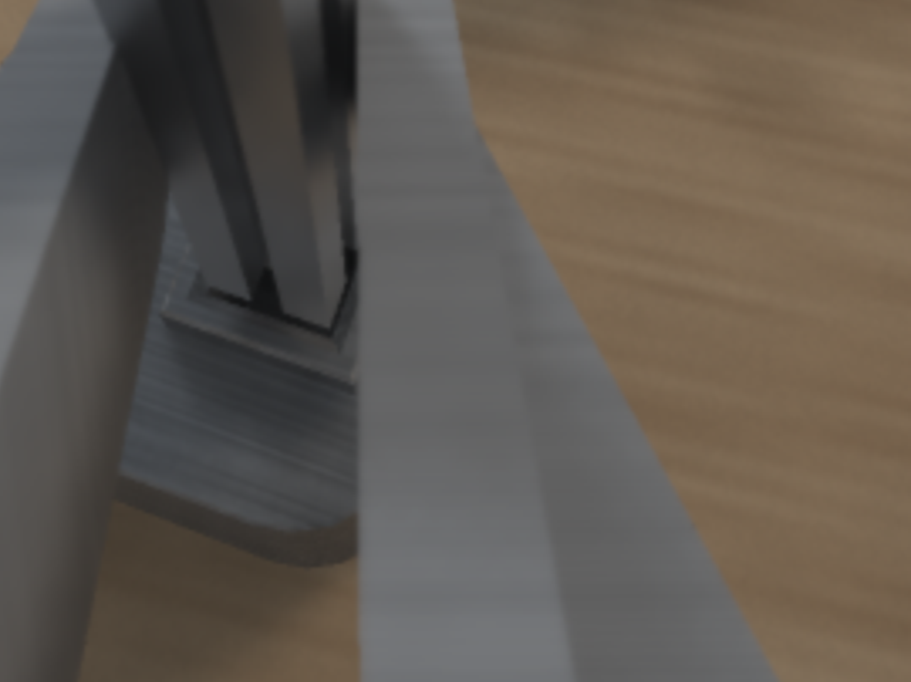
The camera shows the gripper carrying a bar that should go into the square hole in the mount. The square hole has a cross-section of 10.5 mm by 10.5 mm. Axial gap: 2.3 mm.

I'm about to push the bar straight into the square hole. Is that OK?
Yes. It's lined up and straight, so slide it straight in.
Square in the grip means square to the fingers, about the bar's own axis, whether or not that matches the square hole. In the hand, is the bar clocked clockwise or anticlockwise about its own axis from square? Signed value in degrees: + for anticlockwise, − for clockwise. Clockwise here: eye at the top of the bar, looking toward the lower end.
-20.1
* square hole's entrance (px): [291, 249]
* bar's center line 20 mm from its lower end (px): [272, 156]
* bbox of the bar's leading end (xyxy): [206, 166, 372, 328]
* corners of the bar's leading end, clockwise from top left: [253, 166], [372, 206], [329, 328], [206, 285]
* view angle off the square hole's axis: 16.8°
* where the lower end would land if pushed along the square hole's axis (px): [291, 254]
